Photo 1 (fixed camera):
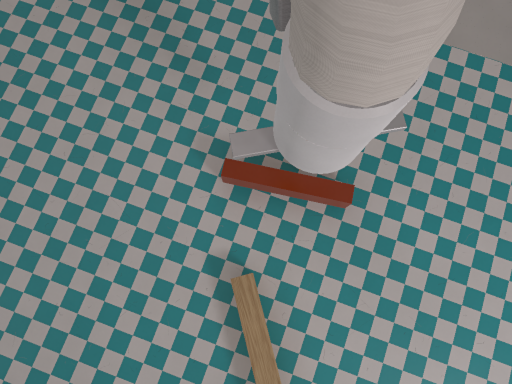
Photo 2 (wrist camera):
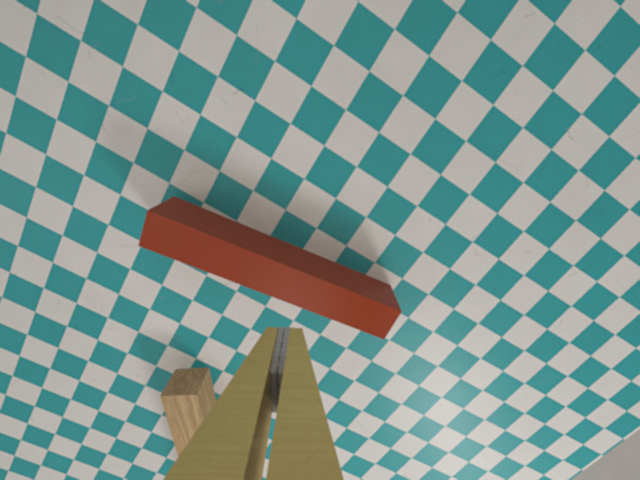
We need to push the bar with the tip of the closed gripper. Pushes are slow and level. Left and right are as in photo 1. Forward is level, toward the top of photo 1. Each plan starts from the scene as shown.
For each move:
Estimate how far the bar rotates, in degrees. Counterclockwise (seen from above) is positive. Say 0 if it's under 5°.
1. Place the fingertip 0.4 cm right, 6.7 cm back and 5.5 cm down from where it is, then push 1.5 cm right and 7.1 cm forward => 27
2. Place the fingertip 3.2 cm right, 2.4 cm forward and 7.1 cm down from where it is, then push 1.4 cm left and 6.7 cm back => -40
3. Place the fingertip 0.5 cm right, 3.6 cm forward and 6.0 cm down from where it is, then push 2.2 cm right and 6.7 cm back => -27
